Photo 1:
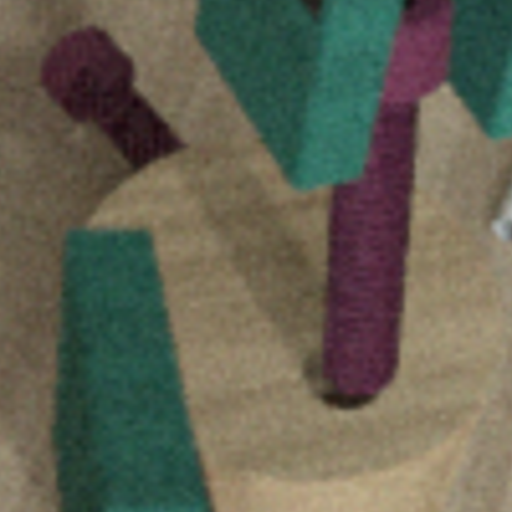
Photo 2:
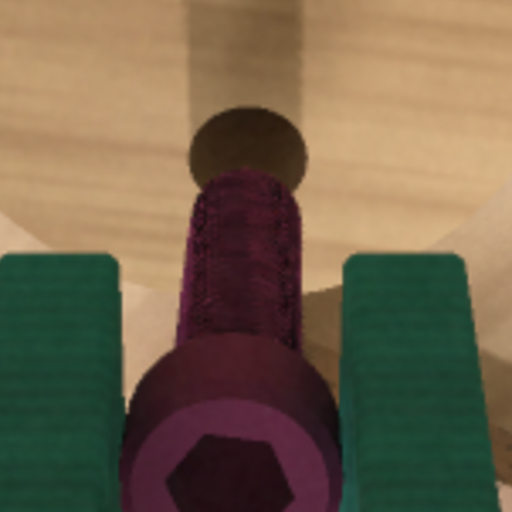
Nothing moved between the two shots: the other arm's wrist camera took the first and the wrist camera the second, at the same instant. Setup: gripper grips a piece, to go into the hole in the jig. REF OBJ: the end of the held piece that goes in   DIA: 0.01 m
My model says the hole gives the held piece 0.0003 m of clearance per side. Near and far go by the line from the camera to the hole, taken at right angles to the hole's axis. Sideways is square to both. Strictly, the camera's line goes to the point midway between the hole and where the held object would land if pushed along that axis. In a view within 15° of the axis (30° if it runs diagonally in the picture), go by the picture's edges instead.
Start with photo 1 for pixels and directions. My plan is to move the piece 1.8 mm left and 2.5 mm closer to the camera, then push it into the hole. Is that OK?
Not yet. That move goes the wrong way. Tilt the piece's back end 8.7 degrees right and 8.3 degrees closer to the camera, pivoting on its tip. Move the piece 1.8 mm left and 2.5 mm farther from the camera. Then push it straight in.
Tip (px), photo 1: (359,369)
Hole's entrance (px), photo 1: (343,376)
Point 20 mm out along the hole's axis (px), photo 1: (370,276)
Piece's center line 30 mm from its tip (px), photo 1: (372,177)
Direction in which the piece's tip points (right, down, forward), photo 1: [0.10, 0.74, 0.67]
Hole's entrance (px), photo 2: (248,159)
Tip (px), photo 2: (246,220)
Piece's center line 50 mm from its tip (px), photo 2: (231,461)
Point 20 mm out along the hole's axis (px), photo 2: (249,281)
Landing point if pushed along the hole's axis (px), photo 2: (245,188)
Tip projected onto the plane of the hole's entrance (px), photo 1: (352,394)
